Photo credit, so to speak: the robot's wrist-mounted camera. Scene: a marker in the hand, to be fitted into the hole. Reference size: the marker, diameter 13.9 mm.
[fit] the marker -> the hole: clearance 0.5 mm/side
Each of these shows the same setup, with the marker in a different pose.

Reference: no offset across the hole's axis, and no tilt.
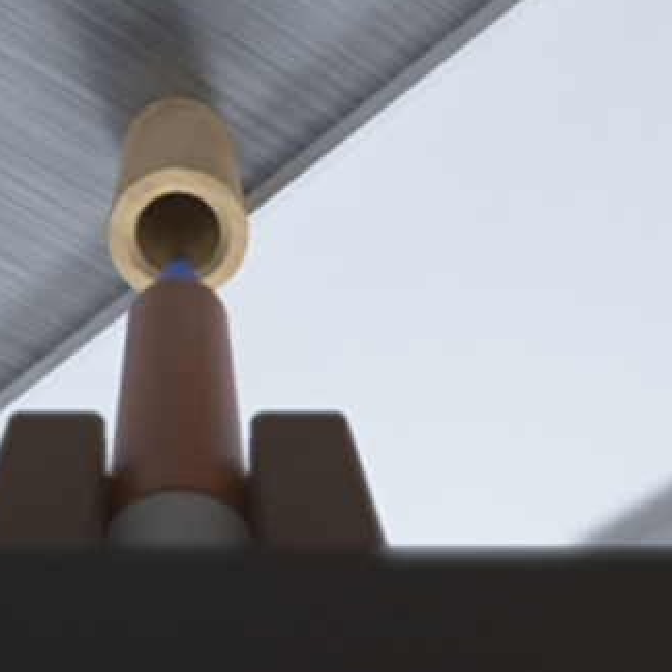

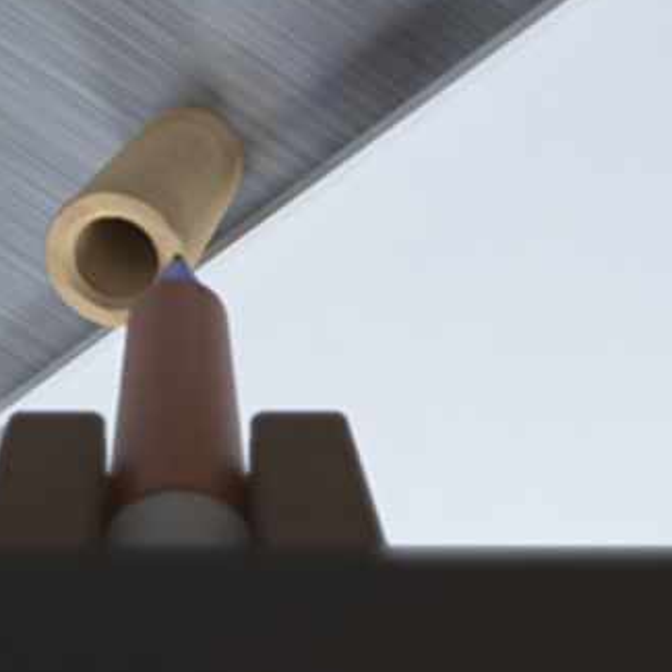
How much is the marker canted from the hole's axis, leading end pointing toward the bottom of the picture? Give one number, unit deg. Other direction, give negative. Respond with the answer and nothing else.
2
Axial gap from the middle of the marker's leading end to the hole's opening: 3 mm

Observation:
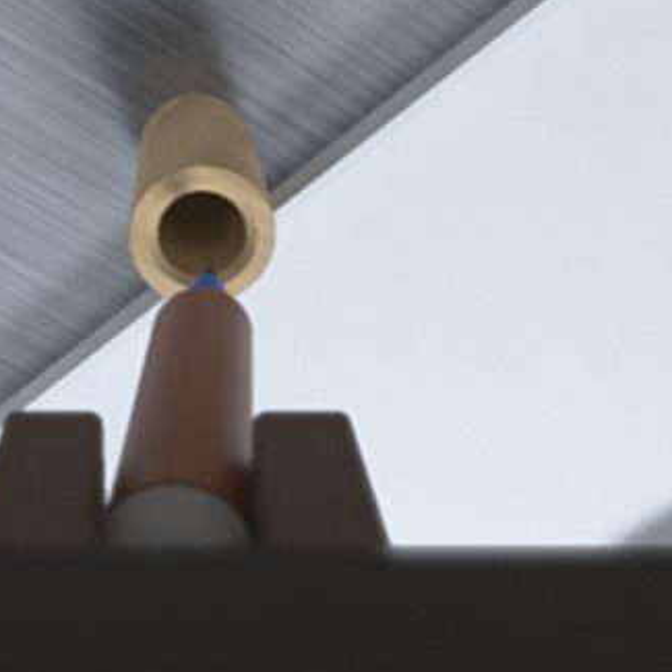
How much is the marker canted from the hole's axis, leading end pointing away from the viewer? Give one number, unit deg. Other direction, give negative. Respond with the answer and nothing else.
2
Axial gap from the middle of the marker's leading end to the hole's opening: 5 mm

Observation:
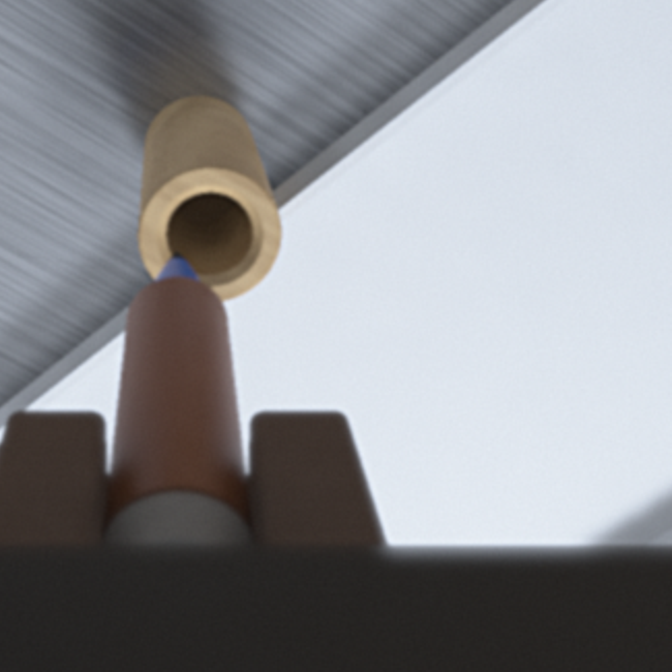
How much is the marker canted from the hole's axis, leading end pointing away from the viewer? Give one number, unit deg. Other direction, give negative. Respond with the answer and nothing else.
0
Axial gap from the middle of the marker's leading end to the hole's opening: 9 mm

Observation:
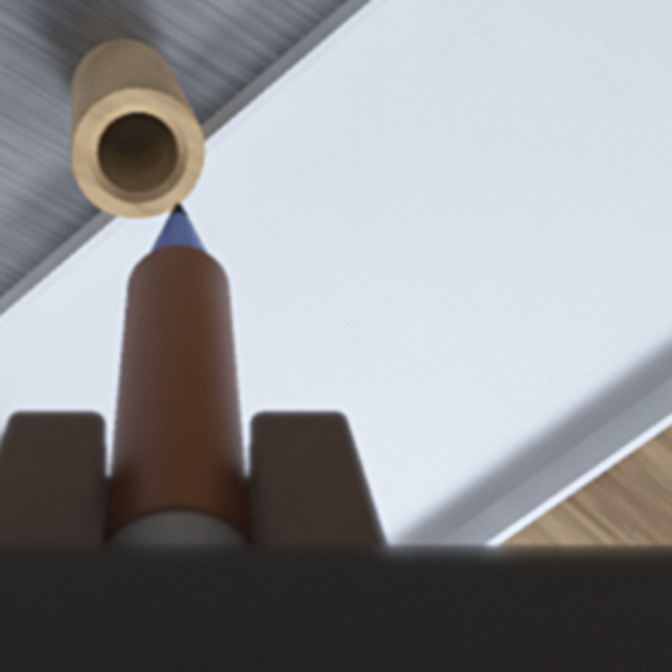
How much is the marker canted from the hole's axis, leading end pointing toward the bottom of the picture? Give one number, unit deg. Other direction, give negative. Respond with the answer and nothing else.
-7
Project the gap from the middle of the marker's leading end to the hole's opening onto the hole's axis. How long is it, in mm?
Unclear from nearly end-on: roughly 25 to 44 mm. A look from the side would help.

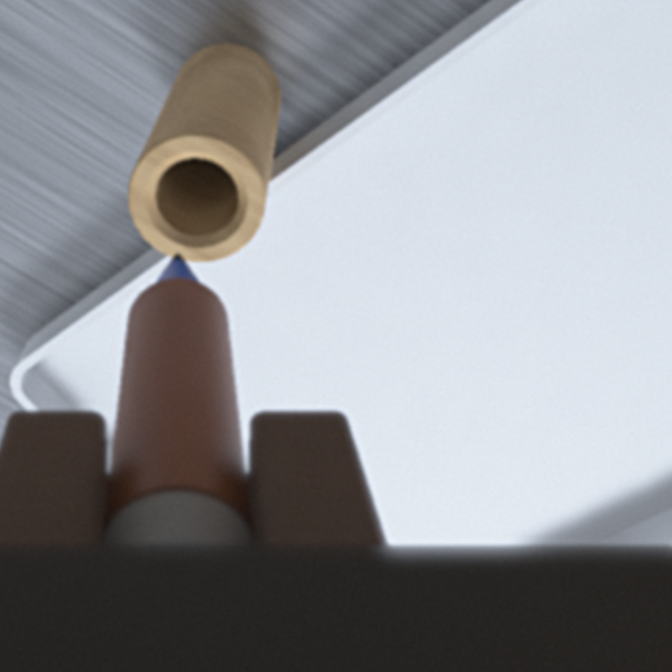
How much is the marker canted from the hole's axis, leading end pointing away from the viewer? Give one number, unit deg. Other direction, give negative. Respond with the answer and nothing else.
8
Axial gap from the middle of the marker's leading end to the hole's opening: 19 mm

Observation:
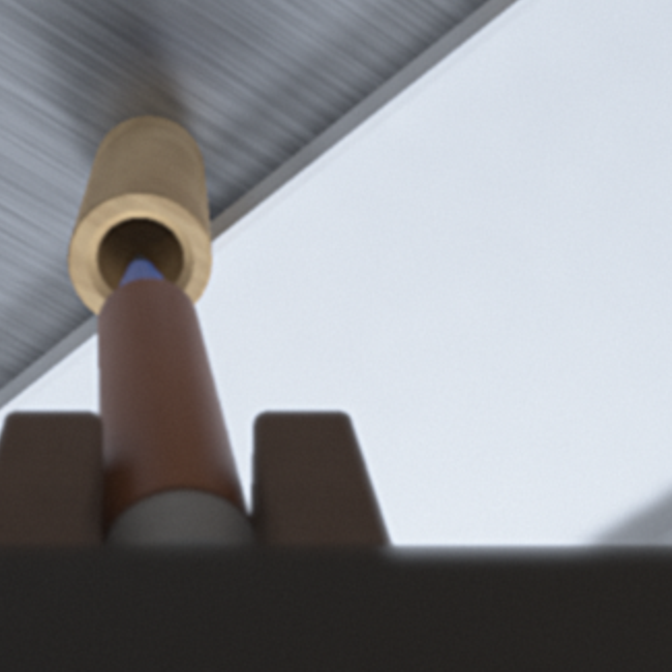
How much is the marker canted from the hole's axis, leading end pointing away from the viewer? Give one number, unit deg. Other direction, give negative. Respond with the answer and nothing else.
1
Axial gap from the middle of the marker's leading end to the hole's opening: 7 mm
